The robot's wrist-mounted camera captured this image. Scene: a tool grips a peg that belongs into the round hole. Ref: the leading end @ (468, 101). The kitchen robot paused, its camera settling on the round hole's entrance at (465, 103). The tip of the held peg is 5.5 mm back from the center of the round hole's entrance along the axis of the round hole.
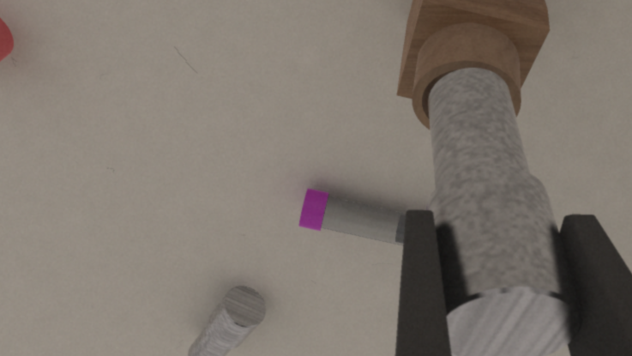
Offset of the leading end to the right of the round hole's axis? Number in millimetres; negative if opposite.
0.6
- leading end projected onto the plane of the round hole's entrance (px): (469, 82)
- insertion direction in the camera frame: [0.13, -0.74, 0.66]

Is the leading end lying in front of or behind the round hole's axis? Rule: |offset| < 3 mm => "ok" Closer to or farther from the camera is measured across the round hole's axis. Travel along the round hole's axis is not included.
in front

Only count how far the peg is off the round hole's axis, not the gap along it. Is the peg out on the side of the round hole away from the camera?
No

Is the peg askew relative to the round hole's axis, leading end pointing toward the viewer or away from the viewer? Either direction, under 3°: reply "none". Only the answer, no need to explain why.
away
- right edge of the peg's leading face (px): (509, 99)

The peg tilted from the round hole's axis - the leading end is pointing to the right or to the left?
left

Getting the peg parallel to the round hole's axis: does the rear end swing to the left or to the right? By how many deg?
left, 8°
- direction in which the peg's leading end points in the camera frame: [0.01, -0.69, 0.72]
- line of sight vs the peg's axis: 39°
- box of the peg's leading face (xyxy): [428, 67, 509, 131]
